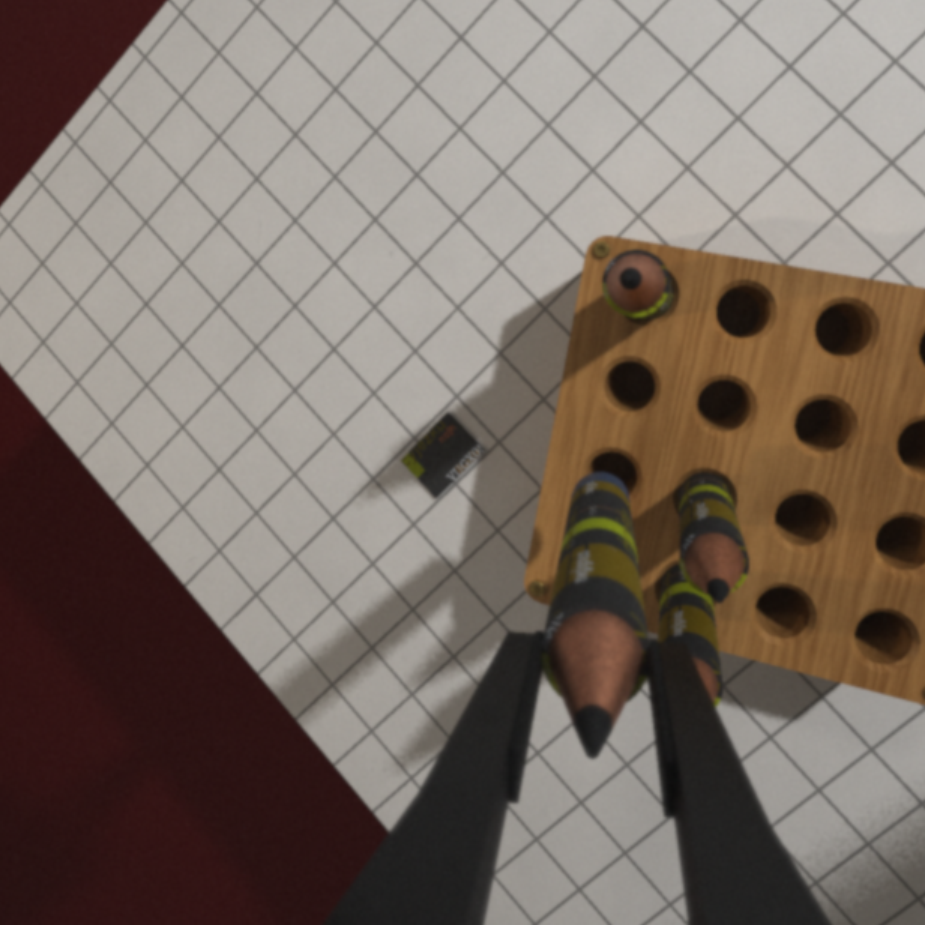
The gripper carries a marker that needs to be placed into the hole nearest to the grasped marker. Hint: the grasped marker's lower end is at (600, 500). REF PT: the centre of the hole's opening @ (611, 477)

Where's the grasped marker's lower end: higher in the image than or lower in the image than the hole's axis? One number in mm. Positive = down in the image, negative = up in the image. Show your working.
Leading end at (600, 500), hole at (611, 477)
Gap along the axis ≈ 40.8 mm
Pushed straight in, it lands at (612, 473)
Its miss has a component of 4.2 px up in the image
Scale that way ≈ 2.76 px/mm
Offset = 4.2 / 2.76 = 1.5 mm
Answer: -1.5

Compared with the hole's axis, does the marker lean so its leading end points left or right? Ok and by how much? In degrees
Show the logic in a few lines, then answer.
Leading end at (600, 500)
50 mm back along its center line: (598, 549)
If it were straight, that would be at (577, 549)
The difference has a component of 20.7 px right
At about 4.18 px/mm, that's 20.7 / 4.18 = 5.0 mm
Its rear end leans asin(5.0 / 50) = 6° that way, so its leading end points left
Answer: 6° left

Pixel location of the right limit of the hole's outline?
(636, 478)

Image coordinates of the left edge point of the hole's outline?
(586, 476)

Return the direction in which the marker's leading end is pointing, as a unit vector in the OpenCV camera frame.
[0.10, -0.03, 0.99]

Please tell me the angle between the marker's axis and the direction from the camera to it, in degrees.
13
